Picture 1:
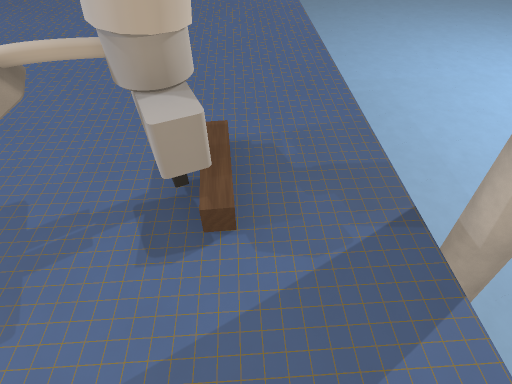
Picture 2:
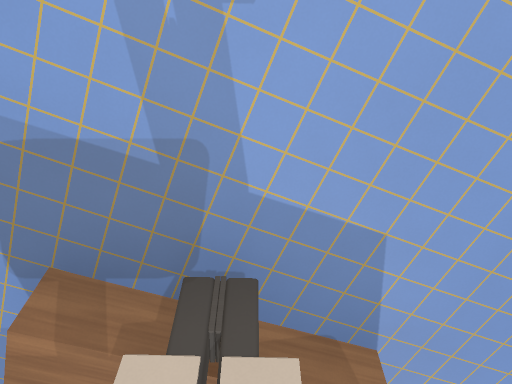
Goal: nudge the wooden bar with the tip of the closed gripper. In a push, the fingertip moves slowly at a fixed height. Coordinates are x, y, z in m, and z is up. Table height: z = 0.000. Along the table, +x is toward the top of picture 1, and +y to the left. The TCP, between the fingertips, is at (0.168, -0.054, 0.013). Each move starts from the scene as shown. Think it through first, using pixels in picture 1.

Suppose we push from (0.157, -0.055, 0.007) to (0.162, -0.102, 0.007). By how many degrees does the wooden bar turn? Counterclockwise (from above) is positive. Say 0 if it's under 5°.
Center of mass: (217, 169)
Path: (179, 190) to (225, 187)
Looking along the push, its line passes 0.019 m right of the center of mass.
Pushing on the right turns it counterclockwise.
Answer: 25

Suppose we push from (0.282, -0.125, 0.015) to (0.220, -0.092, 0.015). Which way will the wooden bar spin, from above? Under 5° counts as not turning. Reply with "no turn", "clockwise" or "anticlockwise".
Center of mass: (217, 169)
Path: (248, 117) to (219, 147)
Looking along the push, its line passes 0.019 m right of the center of mass.
Pushing on the right turns it counterclockwise.
Answer: anticlockwise

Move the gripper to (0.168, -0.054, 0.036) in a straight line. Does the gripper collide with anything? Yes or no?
Path of the gripper's tip: (179, 178) to (175, 161)
Height above the table: 0.013 m to 0.036 m
Nothing is in the way.
Answer: No

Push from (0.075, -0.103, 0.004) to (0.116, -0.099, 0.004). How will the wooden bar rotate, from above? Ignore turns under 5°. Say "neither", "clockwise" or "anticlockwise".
Center of mass: (217, 169)
Path: (220, 259) to (219, 222)
The line of the push goes through the center of mass.
That leaves almost no lever to turn it.
Answer: neither

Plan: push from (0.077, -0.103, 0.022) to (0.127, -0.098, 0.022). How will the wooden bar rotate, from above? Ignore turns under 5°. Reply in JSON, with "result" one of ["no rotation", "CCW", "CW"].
Center of mass: (217, 169)
Path: (218, 244) to (217, 201)
The line of the push goes through the center of mass.
That leaves almost no lever to turn it.
Answer: {"result": "no rotation"}
